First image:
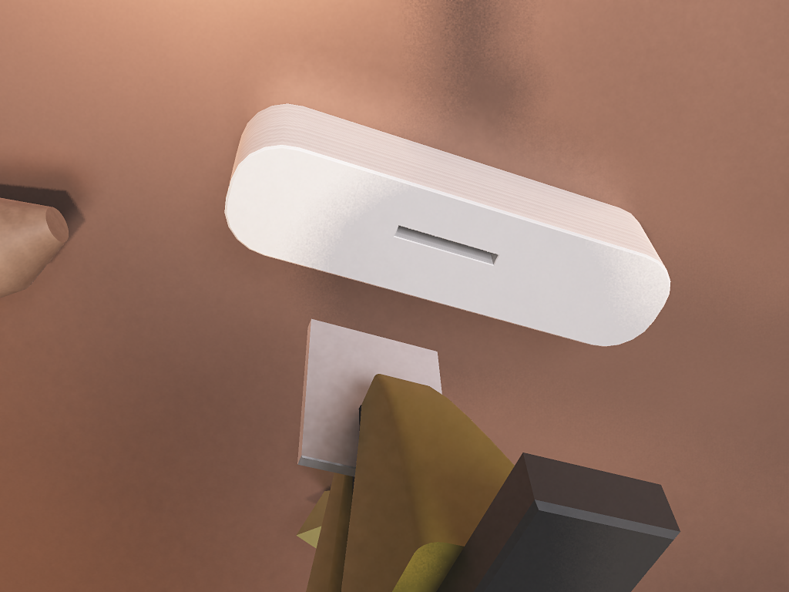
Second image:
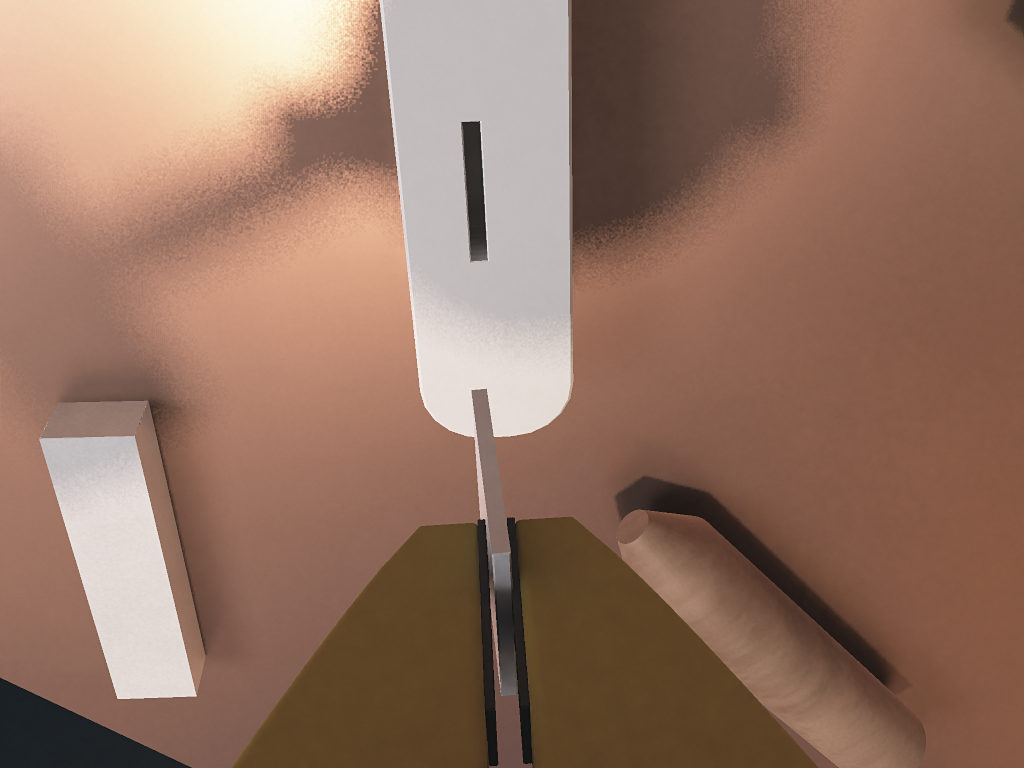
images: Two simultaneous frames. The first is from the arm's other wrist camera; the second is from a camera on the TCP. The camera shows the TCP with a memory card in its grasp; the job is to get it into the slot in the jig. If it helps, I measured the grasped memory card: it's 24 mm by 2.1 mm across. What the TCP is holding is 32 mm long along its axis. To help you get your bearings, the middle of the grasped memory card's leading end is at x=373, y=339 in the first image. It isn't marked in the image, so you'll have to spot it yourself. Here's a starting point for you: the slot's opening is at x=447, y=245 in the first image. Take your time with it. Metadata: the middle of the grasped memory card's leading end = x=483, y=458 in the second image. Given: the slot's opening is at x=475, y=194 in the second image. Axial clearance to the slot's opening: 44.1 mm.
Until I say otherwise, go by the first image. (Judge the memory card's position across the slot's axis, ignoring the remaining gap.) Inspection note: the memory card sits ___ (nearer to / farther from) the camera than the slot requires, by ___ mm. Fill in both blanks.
Nearer to, 10 mm
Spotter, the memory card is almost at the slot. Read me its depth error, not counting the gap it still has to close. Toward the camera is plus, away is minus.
+10 mm
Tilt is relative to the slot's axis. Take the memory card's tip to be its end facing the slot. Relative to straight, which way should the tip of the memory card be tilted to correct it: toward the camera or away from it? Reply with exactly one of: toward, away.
away
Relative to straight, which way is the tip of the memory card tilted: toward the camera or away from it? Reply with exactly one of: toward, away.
toward
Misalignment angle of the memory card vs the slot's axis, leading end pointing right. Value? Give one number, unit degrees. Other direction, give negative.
1.4
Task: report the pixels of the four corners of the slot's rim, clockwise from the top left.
x=398, y=225, x=498, y=255, x=493, y=265, x=394, y=236
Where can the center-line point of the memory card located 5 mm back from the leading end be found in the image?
x=373, y=357
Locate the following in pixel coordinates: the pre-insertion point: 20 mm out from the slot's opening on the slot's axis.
x=456, y=295
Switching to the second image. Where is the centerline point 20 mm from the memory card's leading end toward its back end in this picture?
x=496, y=557
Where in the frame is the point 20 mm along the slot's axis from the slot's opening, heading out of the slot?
x=478, y=252
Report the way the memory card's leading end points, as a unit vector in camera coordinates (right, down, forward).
[-0.10, -0.57, 0.82]
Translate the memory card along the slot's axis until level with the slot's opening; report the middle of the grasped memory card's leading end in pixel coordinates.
x=475, y=299
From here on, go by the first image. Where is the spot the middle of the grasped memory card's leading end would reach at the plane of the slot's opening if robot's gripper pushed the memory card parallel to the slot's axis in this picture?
x=367, y=218
